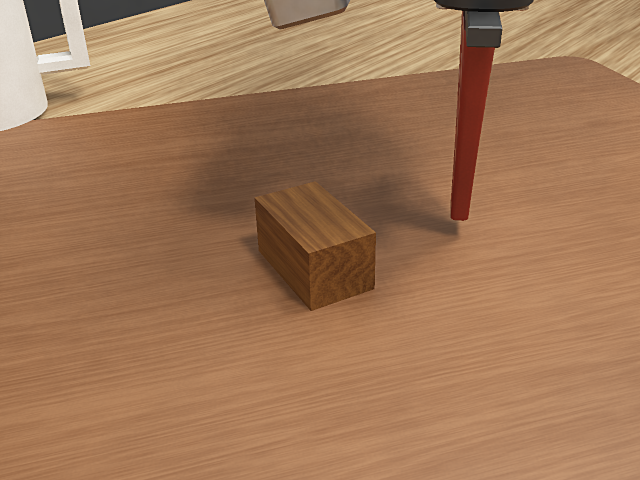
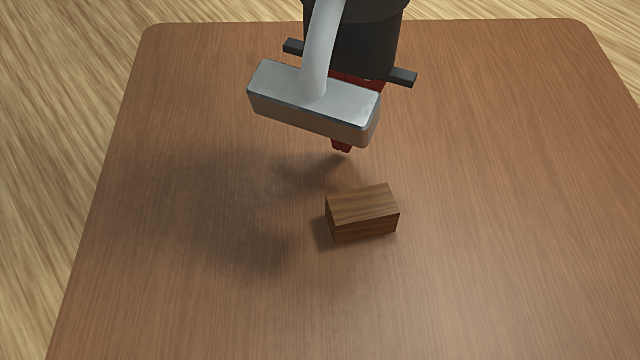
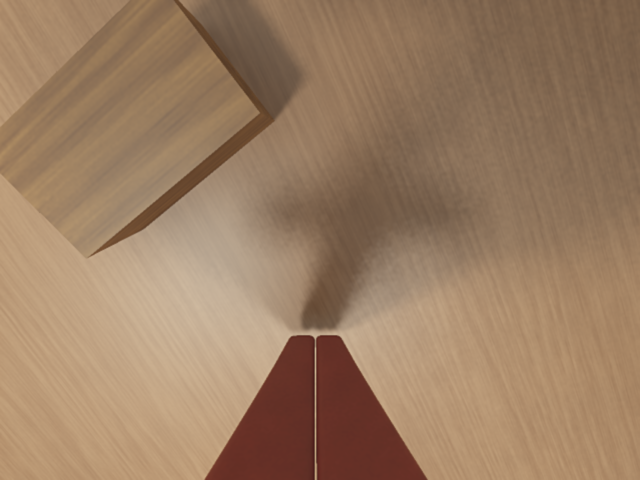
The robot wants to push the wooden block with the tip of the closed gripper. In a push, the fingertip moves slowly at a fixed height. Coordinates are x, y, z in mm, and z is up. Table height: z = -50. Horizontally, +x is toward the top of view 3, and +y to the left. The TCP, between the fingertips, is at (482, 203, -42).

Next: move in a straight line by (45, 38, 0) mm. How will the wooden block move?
It slides, and turns clockwise by about 30° (seen from above).

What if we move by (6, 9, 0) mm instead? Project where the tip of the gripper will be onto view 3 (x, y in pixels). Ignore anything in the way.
(279, 325)

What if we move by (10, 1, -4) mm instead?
(310, 301)

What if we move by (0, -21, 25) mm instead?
(423, 418)

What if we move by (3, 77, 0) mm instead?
(11, 335)

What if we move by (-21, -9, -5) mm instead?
(346, 398)
